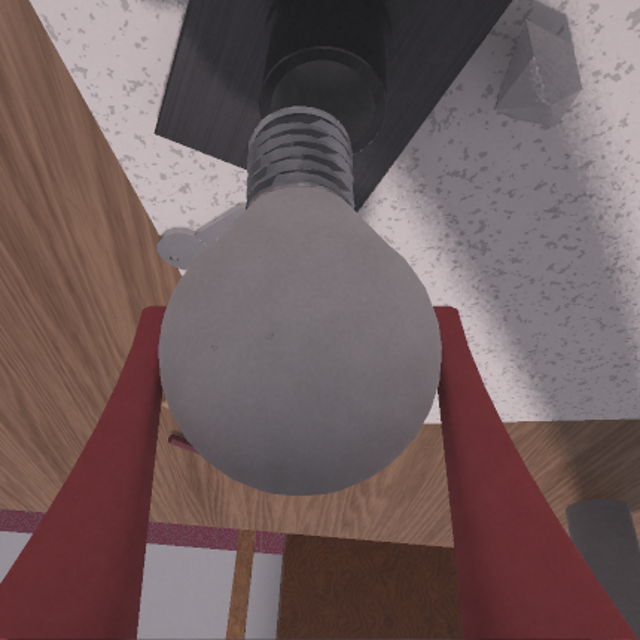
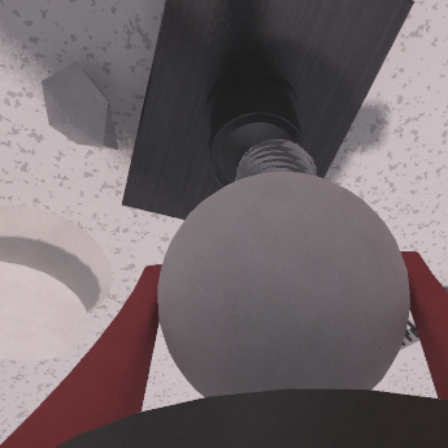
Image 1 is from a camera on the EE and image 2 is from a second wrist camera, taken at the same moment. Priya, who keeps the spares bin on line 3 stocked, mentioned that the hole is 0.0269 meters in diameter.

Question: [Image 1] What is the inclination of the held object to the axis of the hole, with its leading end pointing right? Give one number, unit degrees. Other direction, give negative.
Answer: -4
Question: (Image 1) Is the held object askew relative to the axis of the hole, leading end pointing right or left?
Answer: Left
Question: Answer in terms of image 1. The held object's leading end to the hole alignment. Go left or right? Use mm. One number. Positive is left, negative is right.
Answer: -4.8
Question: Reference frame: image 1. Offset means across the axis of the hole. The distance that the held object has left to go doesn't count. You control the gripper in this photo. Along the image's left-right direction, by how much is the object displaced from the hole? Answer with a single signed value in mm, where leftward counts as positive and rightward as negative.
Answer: +4.8 mm
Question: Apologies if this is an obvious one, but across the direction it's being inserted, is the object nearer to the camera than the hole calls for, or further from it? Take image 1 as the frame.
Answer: further
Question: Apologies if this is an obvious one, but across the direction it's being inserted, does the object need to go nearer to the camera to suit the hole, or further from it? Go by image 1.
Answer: nearer
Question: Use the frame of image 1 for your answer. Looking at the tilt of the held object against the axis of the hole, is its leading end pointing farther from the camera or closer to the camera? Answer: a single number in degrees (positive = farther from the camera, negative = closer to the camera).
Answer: -5
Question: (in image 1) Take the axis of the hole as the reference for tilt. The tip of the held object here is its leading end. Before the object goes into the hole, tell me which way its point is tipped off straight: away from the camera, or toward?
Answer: Toward
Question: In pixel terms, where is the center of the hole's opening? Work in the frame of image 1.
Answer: (322, 110)
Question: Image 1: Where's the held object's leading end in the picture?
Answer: (300, 146)
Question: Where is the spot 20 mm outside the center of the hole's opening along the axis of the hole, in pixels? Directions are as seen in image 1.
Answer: (318, 160)
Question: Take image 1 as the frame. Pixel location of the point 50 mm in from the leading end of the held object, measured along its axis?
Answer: (300, 317)
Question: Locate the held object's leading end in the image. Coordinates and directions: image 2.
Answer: (276, 175)
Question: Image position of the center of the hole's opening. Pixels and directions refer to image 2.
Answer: (258, 159)
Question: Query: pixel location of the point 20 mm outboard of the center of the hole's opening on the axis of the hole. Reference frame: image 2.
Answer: (262, 192)
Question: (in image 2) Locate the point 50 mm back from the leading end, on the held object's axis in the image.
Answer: (281, 272)
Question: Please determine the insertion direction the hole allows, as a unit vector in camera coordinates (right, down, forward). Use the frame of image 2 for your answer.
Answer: [-0.08, -0.67, 0.74]
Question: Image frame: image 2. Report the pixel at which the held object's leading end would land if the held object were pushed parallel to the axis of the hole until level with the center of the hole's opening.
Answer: (272, 154)
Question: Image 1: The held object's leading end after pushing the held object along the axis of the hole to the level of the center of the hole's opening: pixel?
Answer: (303, 114)
